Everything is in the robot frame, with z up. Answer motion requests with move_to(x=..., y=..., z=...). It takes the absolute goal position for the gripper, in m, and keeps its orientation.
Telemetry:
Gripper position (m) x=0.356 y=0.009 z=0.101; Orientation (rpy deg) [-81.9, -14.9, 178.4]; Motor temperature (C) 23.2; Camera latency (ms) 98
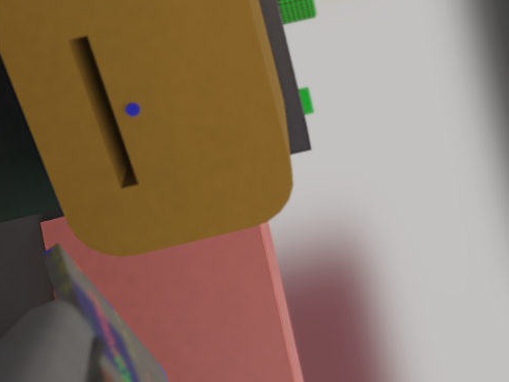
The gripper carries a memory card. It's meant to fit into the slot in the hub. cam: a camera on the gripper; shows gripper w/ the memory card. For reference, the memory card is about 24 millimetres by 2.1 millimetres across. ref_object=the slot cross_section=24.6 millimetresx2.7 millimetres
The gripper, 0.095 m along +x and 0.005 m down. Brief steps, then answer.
Now at x=0.356 y=0.009 z=0.101
Move by x=0.095 y=0.000 z=-0.005
x: 0.356 + 0.095 = 0.451
y: 0.009 + 0.000 = 0.009
z: 0.101 - 0.005 = 0.096
Answer: move_to(x=0.451, y=0.009, z=0.096)
